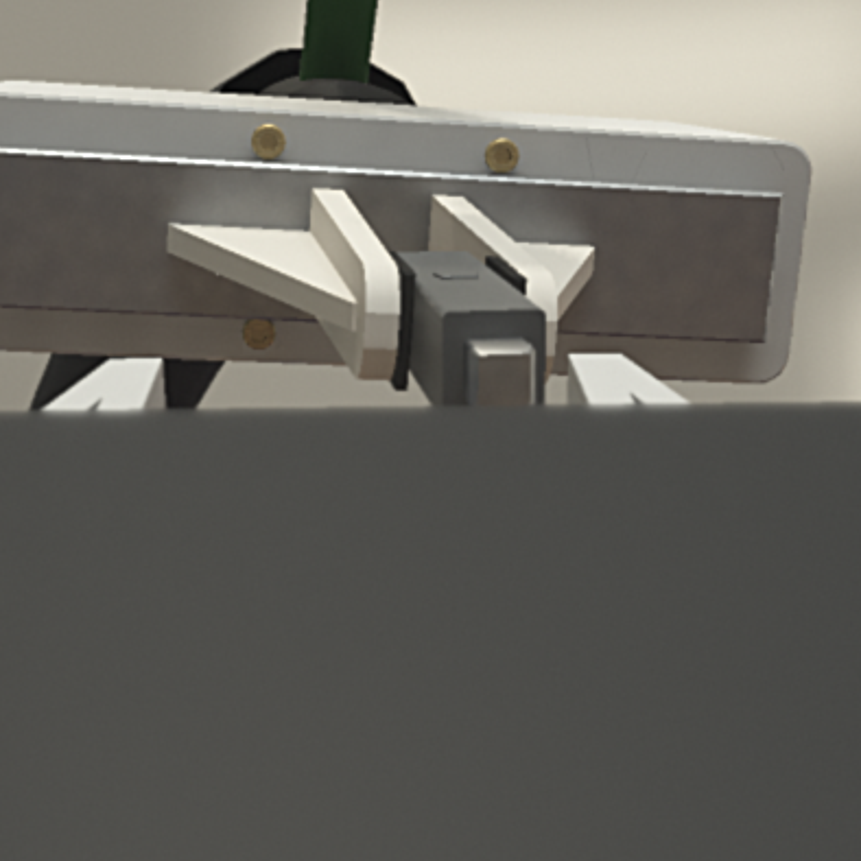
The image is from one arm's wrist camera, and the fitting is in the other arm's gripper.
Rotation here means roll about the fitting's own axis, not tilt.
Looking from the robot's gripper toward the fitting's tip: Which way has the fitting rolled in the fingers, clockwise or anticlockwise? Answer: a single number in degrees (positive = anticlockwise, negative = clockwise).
-4
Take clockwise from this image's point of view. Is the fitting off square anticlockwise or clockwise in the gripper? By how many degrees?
4° anticlockwise
